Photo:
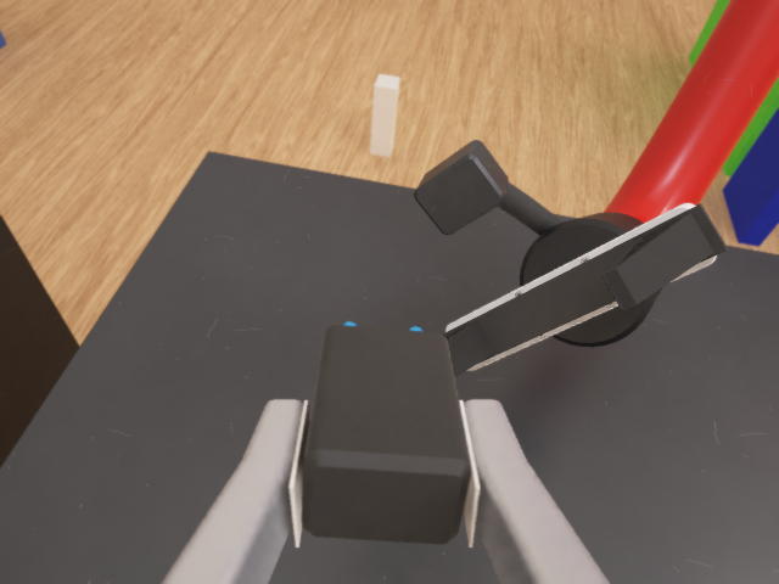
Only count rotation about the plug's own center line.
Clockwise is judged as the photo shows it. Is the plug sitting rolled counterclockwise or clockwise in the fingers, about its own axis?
Clockwise

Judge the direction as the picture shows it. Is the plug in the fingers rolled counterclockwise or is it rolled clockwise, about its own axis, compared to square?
Clockwise

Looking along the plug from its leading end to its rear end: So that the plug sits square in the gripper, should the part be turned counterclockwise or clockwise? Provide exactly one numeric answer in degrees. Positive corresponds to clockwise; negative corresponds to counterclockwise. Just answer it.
5

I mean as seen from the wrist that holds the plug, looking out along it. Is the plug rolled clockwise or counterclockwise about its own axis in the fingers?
Clockwise
